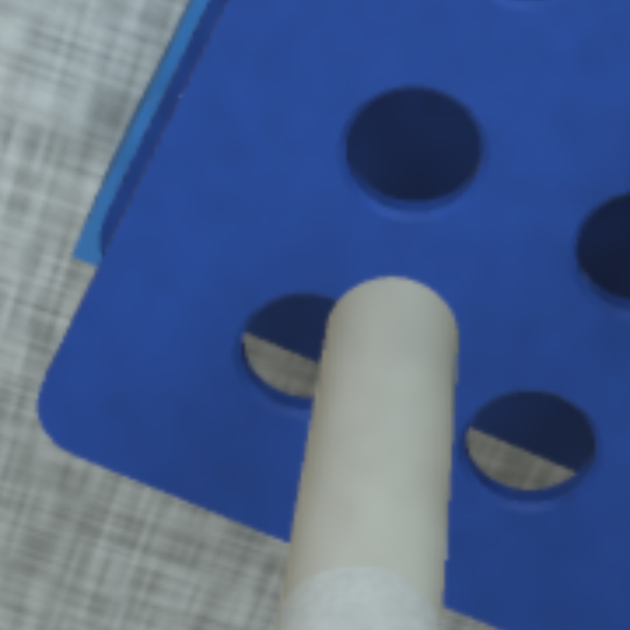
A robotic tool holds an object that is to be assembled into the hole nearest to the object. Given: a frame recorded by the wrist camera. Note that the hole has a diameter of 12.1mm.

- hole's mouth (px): (413, 154)
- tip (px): (393, 329)
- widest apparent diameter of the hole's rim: 137 px
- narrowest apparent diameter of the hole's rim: 122 px
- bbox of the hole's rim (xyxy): [345, 92, 481, 215]
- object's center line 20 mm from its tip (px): (374, 488)
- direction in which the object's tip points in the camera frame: [0.01, -0.32, 0.95]
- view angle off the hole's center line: 27°
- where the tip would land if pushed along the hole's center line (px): (412, 144)
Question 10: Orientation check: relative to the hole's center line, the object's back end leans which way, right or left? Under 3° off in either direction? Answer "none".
none
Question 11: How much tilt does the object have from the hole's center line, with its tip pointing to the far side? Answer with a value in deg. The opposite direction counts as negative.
0
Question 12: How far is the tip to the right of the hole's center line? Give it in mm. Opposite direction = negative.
-0.2
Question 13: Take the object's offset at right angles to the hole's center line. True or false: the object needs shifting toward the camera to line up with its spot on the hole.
False
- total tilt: 1°
